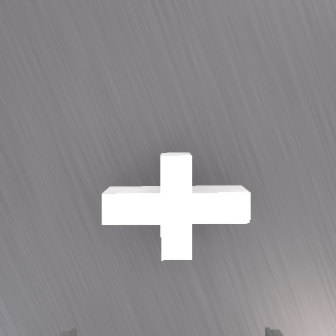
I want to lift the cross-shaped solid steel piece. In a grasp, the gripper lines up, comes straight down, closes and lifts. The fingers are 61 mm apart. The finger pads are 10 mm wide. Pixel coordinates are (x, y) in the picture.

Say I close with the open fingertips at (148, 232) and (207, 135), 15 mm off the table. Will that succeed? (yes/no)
yes
